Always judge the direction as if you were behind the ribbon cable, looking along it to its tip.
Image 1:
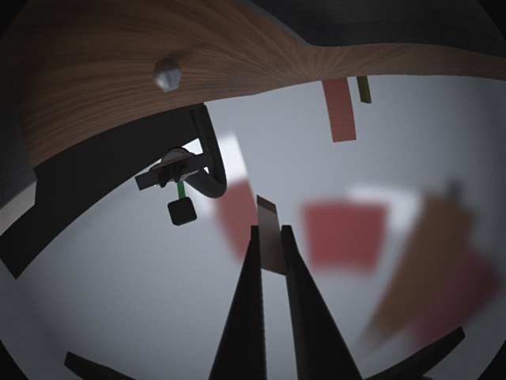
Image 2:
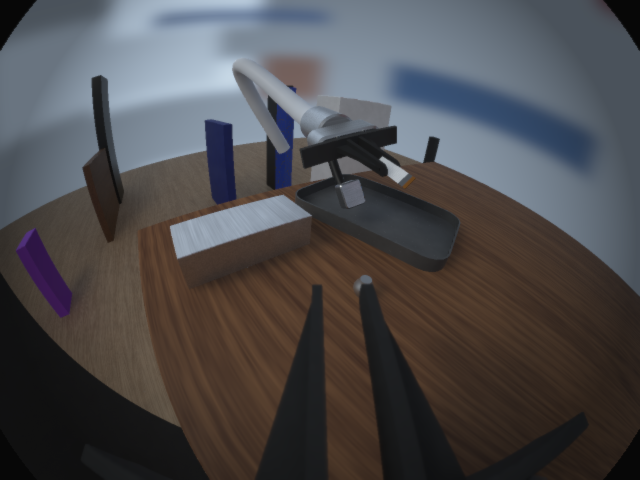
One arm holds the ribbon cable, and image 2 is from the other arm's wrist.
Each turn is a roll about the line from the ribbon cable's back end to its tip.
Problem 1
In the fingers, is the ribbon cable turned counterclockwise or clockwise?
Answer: Clockwise
